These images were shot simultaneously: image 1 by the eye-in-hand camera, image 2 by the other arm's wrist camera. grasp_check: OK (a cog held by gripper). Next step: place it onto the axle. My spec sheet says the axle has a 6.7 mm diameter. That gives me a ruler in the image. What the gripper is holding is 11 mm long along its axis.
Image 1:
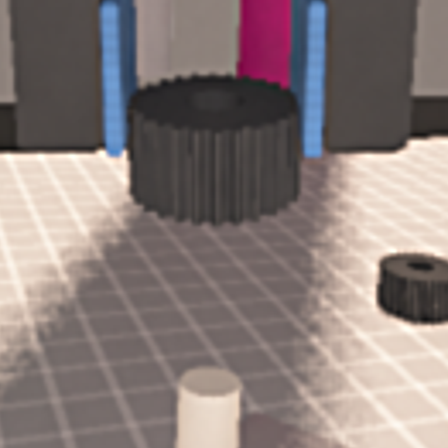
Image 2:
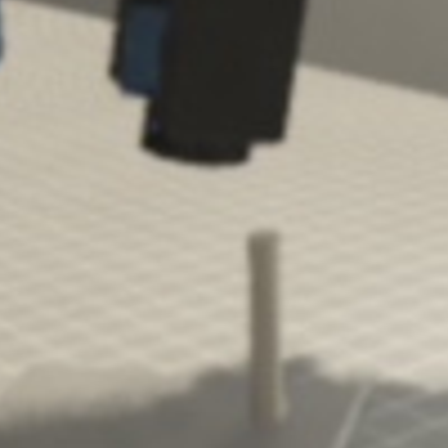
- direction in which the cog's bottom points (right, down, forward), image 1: [0.00, 0.96, 0.29]

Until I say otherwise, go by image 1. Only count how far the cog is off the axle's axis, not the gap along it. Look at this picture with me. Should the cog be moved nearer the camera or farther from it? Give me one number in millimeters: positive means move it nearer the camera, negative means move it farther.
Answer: +13.6 mm
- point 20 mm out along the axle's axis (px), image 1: (219, 206)
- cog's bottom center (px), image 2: (195, 152)
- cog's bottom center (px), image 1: (214, 186)
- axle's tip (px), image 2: (264, 235)
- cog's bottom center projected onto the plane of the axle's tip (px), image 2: (196, 245)
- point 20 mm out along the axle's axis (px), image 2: (263, 135)
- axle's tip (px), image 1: (210, 382)

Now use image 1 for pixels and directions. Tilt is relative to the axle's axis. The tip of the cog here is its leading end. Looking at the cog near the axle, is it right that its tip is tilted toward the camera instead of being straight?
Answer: No

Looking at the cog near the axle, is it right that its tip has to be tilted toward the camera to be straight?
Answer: Yes
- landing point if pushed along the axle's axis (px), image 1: (207, 328)

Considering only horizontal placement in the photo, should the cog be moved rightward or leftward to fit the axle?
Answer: It should be moved rightward.

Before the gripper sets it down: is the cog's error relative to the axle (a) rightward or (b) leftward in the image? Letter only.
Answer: b
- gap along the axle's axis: 18.2 mm
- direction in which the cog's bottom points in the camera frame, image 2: [-0.16, 0.98, 0.13]

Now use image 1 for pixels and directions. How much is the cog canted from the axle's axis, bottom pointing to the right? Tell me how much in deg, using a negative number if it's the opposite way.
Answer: 3
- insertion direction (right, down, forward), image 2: [-0.01, 0.99, 0.15]
